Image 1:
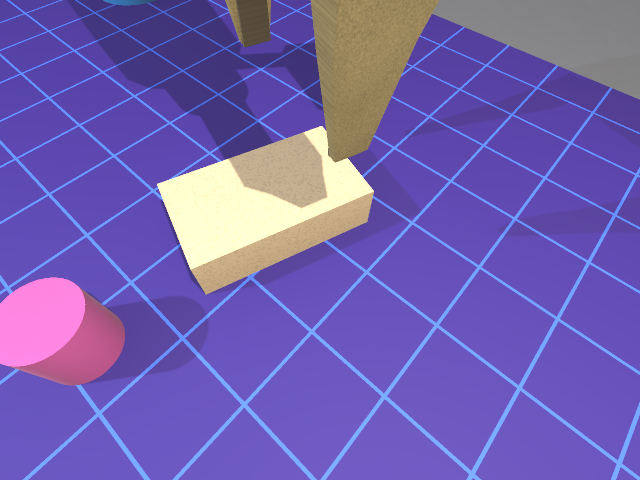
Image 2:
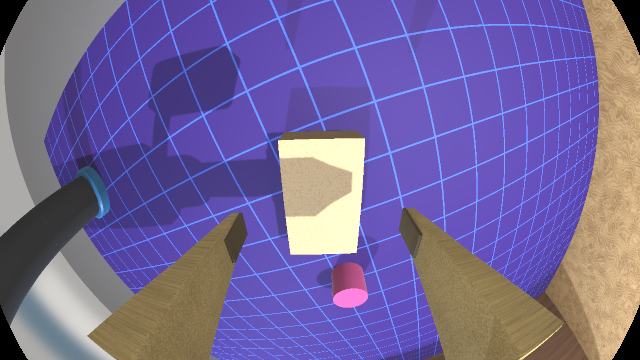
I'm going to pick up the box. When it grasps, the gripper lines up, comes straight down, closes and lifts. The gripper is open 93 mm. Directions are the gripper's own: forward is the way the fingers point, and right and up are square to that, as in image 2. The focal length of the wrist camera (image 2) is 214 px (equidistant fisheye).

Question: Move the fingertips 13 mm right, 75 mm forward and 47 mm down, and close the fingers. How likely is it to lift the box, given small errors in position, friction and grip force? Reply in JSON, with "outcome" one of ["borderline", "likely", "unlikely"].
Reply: {"outcome": "borderline"}

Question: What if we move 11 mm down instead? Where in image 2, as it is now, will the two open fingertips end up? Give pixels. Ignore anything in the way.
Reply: [248, 237] and [397, 232]
